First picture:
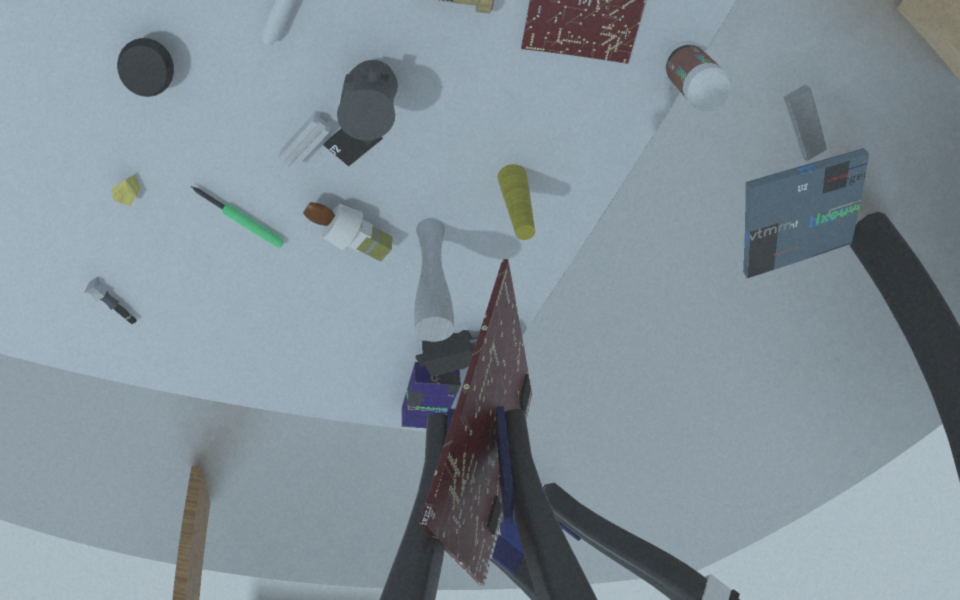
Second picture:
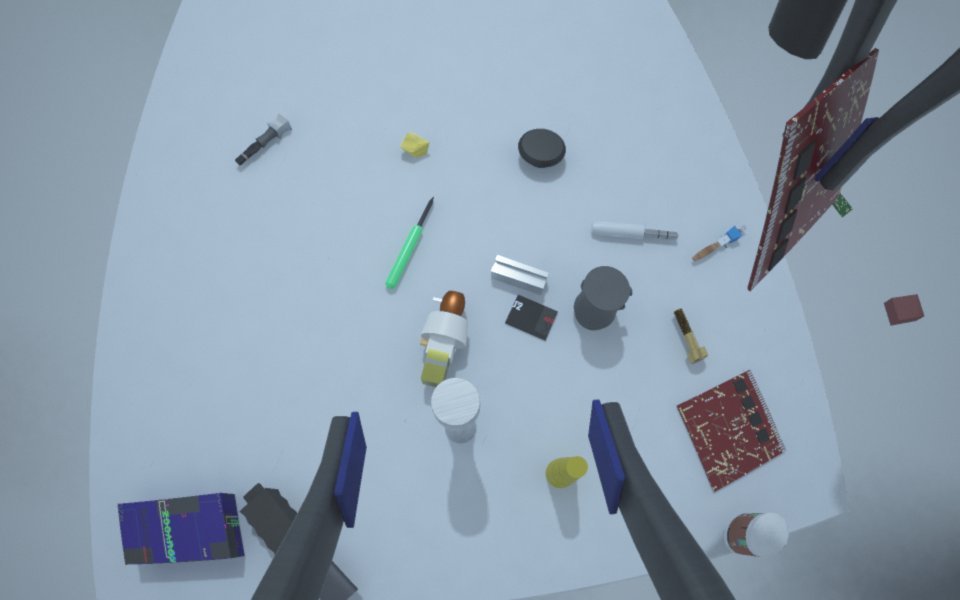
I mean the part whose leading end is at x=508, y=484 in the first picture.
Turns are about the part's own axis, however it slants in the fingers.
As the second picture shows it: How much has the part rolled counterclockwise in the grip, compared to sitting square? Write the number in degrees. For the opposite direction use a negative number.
17.5
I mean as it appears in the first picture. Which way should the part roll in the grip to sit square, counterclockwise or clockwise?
counterclockwise
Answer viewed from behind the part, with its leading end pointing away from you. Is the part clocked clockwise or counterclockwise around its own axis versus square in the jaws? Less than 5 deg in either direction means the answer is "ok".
clockwise
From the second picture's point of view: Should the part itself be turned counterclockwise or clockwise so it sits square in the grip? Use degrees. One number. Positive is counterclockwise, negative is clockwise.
-17.5
